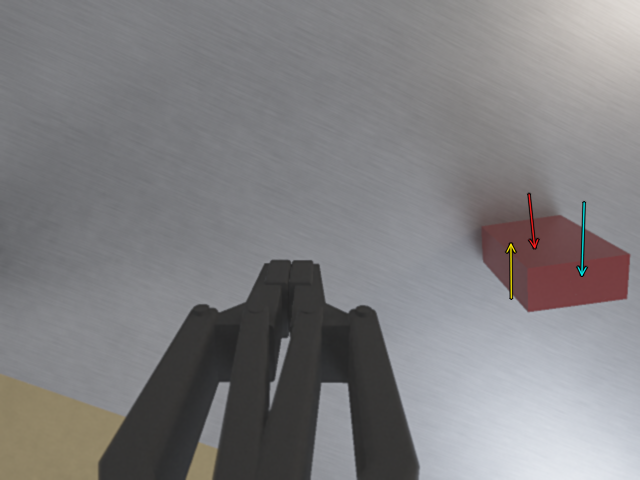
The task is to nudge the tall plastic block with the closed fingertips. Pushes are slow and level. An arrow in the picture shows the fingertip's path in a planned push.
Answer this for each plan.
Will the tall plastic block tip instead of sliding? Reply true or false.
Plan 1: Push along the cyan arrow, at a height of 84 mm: true
